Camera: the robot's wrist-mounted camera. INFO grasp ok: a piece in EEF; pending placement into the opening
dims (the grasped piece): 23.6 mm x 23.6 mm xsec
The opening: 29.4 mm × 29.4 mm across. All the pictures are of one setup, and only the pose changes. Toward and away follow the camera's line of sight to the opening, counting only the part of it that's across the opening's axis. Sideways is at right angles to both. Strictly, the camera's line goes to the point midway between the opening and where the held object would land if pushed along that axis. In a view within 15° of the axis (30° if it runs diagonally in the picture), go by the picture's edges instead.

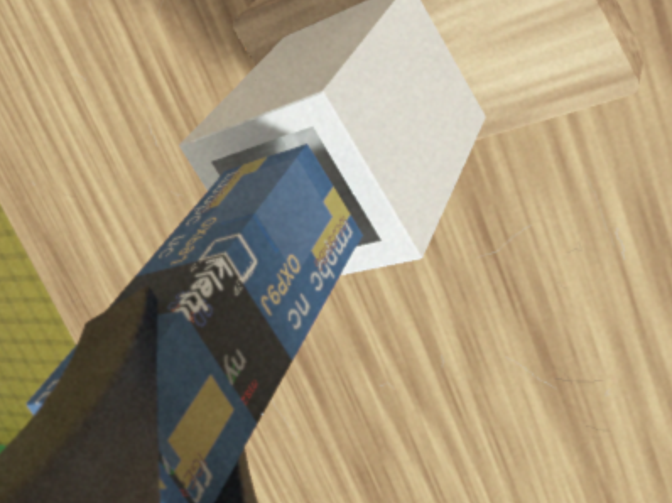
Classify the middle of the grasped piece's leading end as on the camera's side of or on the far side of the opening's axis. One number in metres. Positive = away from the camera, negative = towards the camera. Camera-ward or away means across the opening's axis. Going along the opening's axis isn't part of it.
0.000
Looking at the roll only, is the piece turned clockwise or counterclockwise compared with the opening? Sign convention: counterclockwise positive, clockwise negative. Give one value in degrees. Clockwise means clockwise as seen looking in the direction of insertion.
0
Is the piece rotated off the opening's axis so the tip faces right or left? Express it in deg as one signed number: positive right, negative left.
0
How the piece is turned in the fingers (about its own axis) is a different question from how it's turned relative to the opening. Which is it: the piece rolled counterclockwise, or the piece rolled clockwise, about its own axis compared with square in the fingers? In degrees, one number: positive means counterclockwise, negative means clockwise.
0
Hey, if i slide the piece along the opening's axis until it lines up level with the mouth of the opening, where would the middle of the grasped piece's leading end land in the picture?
[293, 199]
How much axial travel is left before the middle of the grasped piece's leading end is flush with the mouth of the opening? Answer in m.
0.001 m

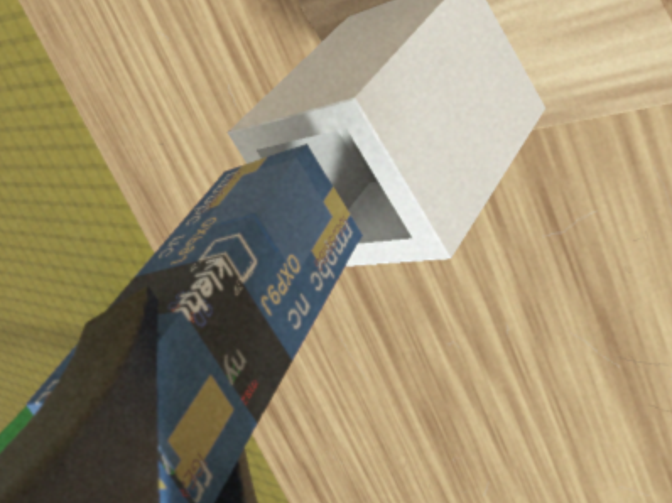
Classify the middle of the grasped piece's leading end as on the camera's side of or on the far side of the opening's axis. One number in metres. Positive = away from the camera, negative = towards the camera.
-0.003
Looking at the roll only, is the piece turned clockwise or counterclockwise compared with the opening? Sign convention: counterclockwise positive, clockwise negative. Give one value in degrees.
0
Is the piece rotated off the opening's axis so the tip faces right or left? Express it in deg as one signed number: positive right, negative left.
-4
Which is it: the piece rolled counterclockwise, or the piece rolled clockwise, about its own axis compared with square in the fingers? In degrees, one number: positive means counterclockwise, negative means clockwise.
0
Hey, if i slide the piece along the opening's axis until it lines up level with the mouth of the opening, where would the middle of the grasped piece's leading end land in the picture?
[318, 171]
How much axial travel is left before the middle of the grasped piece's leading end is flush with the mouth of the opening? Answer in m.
0.012 m

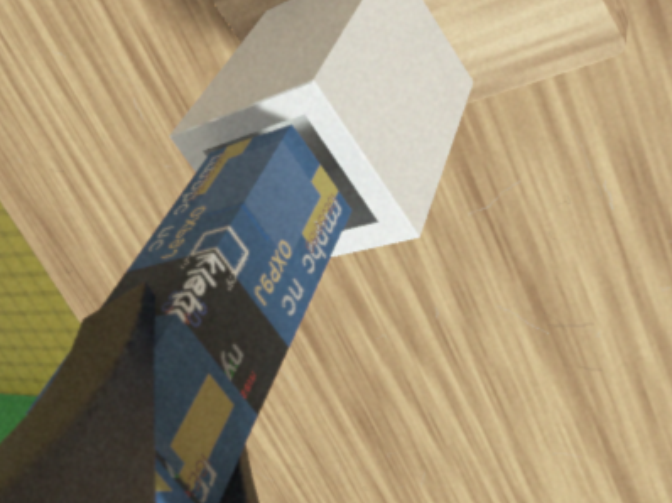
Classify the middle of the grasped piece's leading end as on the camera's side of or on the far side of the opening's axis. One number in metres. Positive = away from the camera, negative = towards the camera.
-0.001
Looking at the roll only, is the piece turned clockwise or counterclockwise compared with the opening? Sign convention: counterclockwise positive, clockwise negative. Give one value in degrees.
0
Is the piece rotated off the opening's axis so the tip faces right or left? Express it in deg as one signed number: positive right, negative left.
0
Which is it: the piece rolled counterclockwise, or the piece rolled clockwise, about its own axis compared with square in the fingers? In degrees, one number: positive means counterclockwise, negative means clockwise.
0
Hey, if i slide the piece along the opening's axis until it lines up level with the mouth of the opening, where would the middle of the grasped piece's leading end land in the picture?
[280, 177]
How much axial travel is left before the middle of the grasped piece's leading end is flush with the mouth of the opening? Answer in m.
0.001 m

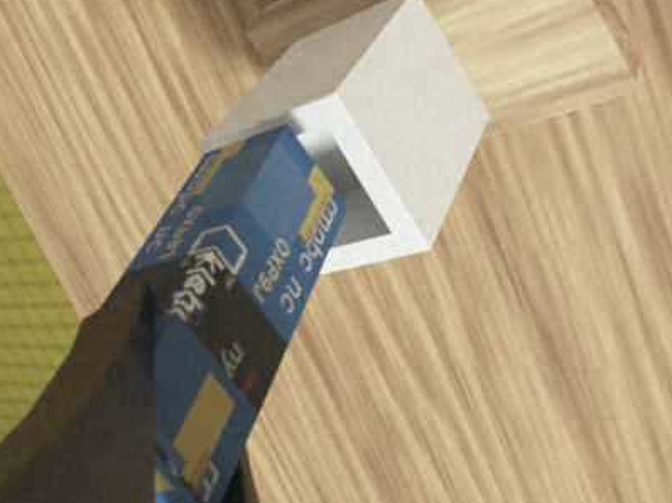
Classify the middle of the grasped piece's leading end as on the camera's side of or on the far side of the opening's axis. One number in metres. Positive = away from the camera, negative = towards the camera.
-0.008
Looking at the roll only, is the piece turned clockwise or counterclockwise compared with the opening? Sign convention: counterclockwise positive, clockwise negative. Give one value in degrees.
-1
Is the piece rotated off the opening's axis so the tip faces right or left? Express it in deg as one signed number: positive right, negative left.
-6
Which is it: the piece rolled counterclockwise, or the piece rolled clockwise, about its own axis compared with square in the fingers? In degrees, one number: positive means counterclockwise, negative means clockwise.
0
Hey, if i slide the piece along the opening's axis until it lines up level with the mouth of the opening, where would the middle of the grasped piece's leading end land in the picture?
[293, 154]
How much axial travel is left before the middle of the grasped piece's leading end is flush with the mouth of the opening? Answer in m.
0.011 m

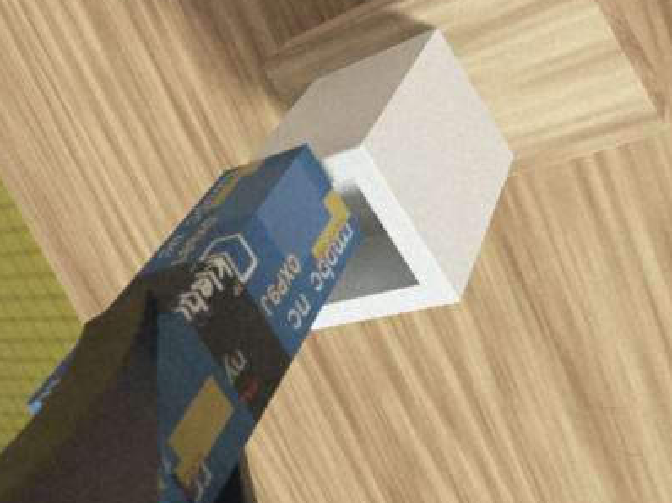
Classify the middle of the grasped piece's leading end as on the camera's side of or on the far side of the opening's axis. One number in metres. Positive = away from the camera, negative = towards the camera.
-0.010
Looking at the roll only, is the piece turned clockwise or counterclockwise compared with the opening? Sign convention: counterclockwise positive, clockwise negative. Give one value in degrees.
-2
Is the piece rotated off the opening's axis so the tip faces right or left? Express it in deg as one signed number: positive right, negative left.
0
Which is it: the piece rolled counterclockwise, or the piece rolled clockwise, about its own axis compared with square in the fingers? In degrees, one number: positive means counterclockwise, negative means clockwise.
0
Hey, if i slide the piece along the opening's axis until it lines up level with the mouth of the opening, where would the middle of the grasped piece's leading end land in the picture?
[303, 185]
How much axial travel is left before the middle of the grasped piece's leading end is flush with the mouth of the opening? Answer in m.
0.006 m

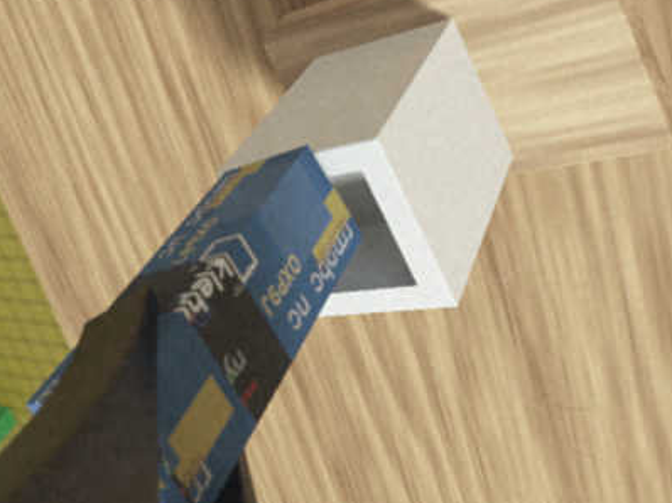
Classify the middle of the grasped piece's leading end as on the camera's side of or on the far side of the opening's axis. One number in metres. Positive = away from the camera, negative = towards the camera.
-0.003
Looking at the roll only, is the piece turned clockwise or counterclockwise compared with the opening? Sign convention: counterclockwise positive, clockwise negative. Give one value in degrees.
5
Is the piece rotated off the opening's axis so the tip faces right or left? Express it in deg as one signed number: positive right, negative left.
0
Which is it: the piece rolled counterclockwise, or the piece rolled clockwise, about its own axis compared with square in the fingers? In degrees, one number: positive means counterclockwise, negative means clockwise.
0
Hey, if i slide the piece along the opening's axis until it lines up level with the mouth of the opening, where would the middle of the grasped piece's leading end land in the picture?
[294, 199]
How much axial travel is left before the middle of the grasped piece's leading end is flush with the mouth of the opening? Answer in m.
0.001 m

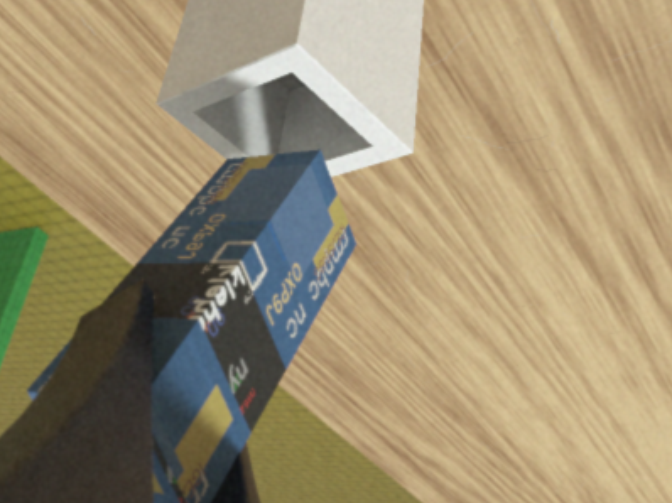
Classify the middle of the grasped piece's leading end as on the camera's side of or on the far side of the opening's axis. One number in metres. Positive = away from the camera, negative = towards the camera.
0.005
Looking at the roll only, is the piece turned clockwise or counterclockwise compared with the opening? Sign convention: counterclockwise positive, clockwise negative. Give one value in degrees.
-12
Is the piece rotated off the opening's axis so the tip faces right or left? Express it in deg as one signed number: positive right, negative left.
17
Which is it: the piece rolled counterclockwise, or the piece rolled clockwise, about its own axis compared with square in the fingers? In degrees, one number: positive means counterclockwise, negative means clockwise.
-12
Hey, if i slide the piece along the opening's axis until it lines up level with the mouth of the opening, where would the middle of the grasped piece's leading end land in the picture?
[300, 144]
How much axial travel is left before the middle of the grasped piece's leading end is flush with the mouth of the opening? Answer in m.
0.015 m

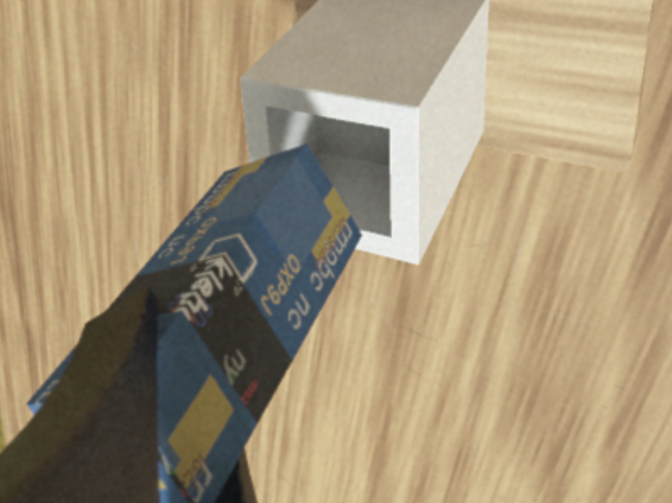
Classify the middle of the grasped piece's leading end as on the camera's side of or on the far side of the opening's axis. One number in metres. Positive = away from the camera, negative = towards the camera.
0.002
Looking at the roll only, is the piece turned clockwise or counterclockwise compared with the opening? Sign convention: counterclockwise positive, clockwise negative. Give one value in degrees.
29
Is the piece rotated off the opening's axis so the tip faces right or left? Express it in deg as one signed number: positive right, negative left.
-1
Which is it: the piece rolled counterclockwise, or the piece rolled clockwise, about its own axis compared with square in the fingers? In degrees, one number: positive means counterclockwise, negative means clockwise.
0
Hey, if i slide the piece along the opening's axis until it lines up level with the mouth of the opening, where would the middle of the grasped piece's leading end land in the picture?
[316, 169]
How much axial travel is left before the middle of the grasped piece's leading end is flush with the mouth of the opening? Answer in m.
0.013 m
